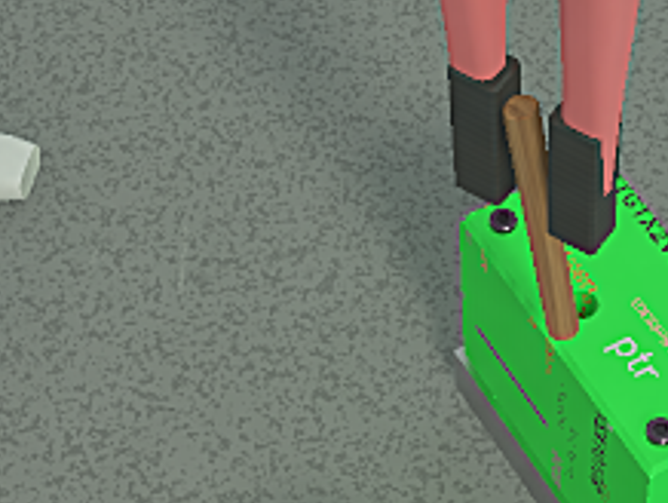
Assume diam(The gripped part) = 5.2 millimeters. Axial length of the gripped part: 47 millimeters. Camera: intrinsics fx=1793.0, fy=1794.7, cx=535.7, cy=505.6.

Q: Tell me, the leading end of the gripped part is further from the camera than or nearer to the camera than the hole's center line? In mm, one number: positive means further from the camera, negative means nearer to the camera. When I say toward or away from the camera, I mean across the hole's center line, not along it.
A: -11.7
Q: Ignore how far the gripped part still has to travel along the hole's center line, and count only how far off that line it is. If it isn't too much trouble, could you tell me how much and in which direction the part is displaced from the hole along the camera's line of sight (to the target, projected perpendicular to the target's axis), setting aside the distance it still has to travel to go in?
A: 11.7 mm toward the camera
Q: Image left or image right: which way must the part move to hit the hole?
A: Image right
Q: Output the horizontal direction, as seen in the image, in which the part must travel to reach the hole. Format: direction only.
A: right
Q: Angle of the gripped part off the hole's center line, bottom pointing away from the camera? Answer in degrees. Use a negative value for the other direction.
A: -5
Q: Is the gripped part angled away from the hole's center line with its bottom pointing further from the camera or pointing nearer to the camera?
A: Nearer
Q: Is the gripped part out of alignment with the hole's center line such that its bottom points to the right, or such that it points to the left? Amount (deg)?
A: Right, 9°
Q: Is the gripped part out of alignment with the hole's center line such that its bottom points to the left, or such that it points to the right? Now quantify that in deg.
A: Right, 9°
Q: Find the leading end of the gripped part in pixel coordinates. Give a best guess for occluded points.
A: (563, 329)
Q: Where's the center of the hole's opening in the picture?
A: (581, 304)
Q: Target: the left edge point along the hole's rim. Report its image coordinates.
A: (564, 303)
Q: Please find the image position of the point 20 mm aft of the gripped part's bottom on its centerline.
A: (546, 241)
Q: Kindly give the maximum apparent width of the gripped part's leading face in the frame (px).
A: 33 px
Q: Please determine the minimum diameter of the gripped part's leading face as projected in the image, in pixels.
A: 25 px
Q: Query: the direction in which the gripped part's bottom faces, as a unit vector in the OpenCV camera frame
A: [0.14, 0.58, 0.80]
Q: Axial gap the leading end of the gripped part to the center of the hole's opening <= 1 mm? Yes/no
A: No
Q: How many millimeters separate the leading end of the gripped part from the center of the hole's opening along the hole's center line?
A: 9.0 mm
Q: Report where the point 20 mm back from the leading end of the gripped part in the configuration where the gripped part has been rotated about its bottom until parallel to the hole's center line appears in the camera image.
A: (567, 250)
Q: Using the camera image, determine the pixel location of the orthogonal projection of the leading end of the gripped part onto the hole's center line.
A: (583, 271)
